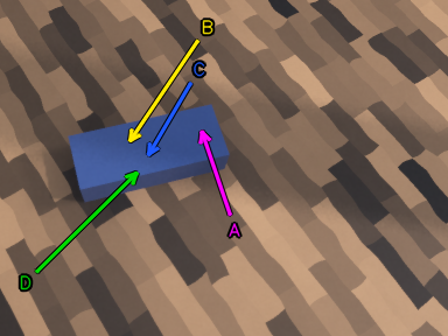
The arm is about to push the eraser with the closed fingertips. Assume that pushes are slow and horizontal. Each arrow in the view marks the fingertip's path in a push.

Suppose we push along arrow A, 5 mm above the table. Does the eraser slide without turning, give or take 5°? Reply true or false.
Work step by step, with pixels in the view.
The push goes from (230, 214) to (202, 132).
In the view, it goes mostly up.
The center of mass is at (148, 153).
The push's line passes right of the center of mass.
Pushing up, right of the center of mass, turns it counterclockwise.
Answer: false
